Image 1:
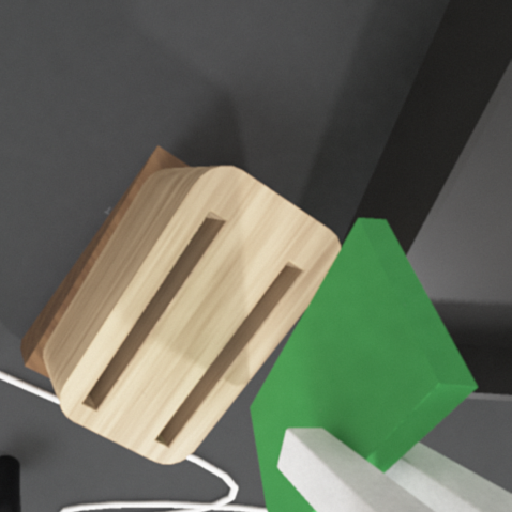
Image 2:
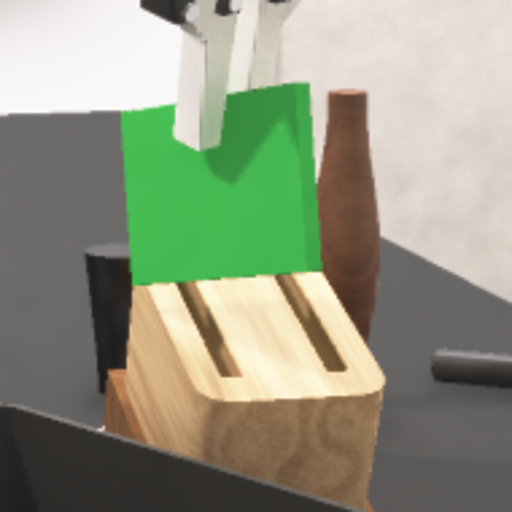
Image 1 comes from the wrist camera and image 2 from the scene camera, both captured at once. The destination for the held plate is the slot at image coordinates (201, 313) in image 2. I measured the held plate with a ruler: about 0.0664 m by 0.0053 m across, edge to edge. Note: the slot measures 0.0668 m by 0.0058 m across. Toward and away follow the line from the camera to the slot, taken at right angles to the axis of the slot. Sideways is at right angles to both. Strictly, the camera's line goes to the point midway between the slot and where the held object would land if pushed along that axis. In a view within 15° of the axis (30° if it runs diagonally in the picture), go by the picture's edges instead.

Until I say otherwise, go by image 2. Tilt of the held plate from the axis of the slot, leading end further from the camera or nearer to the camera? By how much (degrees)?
29° nearer
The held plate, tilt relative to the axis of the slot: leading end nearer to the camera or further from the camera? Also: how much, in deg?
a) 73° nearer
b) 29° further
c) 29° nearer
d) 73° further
c
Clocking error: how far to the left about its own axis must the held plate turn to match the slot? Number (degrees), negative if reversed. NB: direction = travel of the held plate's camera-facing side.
29
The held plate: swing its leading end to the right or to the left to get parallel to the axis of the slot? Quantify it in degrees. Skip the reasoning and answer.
10° left
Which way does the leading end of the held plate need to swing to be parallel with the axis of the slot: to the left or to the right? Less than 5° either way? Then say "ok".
Left
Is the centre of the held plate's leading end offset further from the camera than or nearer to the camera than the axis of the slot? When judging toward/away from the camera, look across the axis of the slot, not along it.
Nearer
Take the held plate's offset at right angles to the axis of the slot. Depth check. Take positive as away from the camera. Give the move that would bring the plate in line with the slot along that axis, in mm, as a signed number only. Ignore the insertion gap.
+17.3
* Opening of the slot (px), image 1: (224, 360)
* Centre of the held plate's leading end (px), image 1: (304, 331)
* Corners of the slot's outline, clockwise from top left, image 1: (289, 261), (303, 270), (169, 446), (155, 439)
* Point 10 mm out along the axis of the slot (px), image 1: (240, 372)
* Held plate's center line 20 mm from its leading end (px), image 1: (320, 388)
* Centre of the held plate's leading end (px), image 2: (223, 279)
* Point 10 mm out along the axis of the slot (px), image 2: (204, 281)
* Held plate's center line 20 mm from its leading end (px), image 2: (218, 203)
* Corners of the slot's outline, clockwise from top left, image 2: (163, 256), (182, 255), (242, 375), (221, 376)
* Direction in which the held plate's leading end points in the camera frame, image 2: [0.07, 1.00, 0.02]
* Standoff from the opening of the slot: 20.6 mm
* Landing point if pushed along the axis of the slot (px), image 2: (216, 346)
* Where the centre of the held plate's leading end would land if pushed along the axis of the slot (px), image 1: (263, 311)
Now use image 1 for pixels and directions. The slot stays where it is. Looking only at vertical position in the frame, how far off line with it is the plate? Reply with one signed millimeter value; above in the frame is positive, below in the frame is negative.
+18.0 mm
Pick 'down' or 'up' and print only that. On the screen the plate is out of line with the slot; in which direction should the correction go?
down
